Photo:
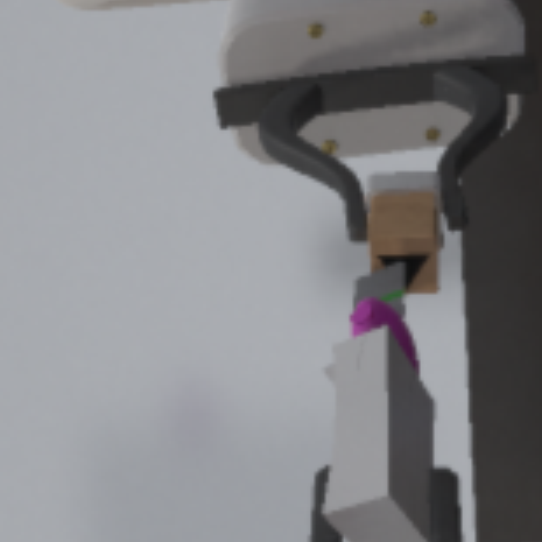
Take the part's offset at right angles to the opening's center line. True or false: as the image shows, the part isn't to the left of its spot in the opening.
False
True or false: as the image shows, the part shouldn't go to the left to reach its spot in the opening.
True
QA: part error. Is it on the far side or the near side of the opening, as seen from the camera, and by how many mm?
Far side, 3.5 mm
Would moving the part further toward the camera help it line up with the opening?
Yes
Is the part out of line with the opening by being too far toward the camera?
No
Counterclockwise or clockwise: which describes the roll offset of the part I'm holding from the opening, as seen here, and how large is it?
Counterclockwise, 21°.
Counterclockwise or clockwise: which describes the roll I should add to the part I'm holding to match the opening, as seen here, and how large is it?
Clockwise, 21°.
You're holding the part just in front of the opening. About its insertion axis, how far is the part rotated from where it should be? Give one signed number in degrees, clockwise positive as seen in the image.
-21°
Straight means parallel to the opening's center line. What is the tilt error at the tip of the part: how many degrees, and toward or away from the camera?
3° away from the camera
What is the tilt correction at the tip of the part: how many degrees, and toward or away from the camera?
3° toward the camera
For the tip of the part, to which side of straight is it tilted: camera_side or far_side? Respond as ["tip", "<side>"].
["tip", "far_side"]
